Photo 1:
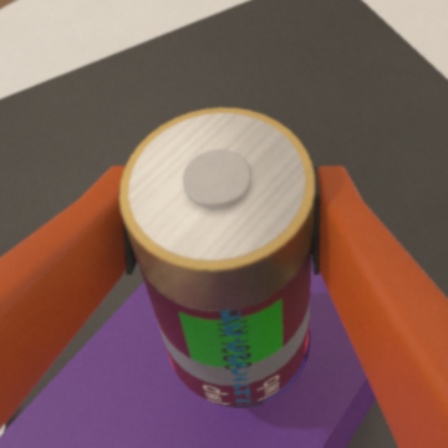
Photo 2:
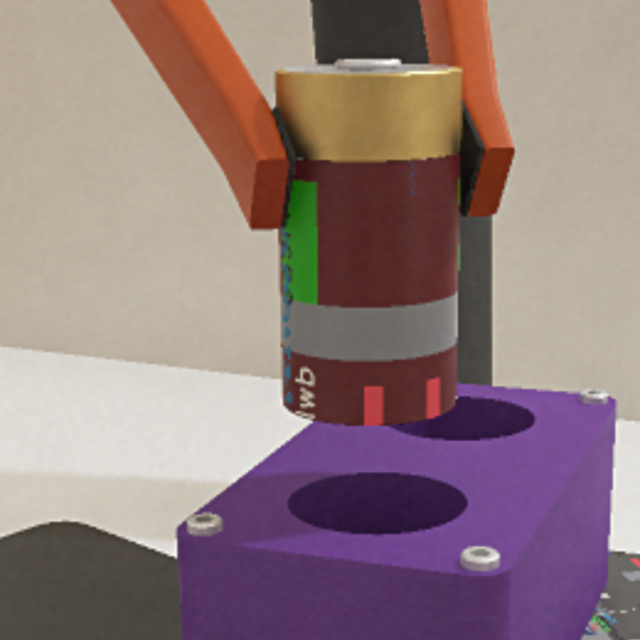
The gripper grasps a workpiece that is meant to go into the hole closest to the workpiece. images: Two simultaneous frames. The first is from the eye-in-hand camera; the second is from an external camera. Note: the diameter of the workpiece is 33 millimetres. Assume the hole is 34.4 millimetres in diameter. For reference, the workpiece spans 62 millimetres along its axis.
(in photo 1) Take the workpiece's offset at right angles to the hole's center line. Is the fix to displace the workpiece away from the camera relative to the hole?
Yes

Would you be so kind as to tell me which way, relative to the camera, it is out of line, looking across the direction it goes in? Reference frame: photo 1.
Toward the camera

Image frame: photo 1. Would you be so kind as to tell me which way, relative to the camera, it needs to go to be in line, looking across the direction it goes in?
Away from the camera

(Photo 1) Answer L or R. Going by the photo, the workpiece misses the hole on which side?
L

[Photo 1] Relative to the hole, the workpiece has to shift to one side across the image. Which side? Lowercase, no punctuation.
right
